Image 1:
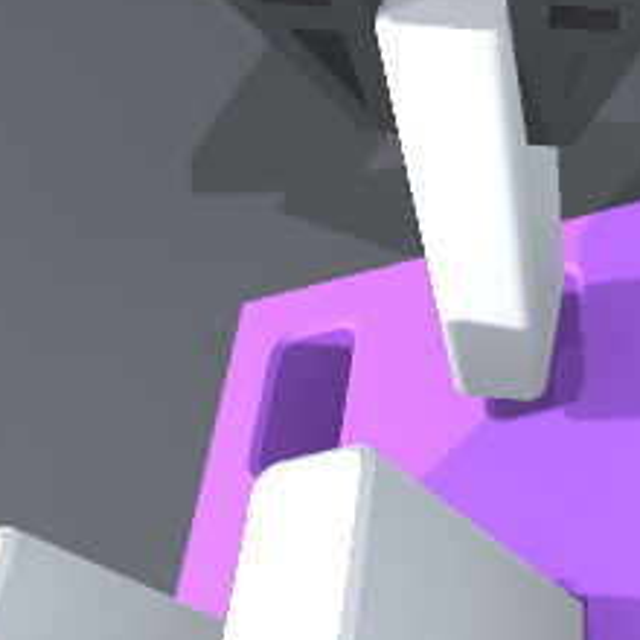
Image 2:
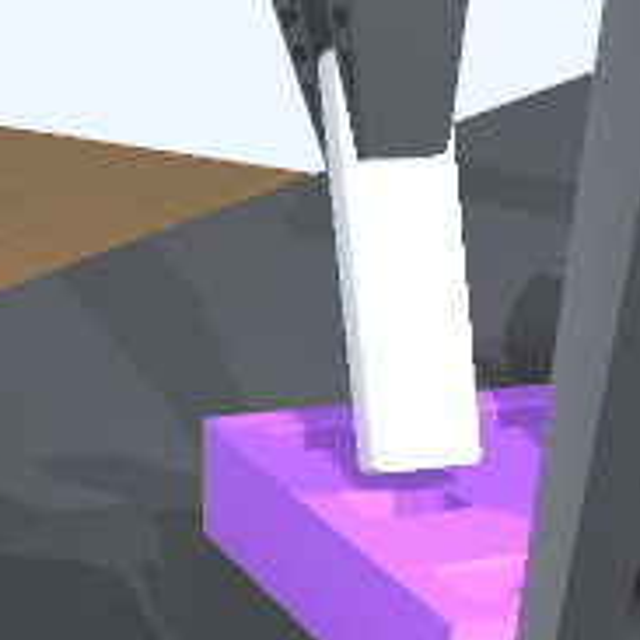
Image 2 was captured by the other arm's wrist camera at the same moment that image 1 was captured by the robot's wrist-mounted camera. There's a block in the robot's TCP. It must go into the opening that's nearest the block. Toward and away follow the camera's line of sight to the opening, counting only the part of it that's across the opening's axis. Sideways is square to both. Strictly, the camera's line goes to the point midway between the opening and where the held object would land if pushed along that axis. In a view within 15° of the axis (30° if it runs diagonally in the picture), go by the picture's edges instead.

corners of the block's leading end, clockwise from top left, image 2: (363, 473), (458, 463), (478, 462), (380, 473)
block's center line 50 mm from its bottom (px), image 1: (475, 49)
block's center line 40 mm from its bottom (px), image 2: (394, 197)
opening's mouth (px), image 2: (408, 498)
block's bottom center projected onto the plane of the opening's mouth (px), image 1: (529, 350)
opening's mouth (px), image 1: (535, 339)
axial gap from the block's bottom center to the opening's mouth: 5.1 mm
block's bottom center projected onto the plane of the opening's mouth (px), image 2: (418, 499)
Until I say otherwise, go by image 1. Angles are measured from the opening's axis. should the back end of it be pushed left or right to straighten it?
left
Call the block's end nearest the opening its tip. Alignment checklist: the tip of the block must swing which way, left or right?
right
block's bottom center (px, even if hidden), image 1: (512, 331)
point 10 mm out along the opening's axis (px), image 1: (501, 301)
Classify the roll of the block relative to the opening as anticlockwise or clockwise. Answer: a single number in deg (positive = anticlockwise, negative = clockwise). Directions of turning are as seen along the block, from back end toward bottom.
-9
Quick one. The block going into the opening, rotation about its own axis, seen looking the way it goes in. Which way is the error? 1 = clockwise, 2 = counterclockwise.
1
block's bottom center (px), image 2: (420, 468)
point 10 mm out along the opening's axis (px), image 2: (412, 437)
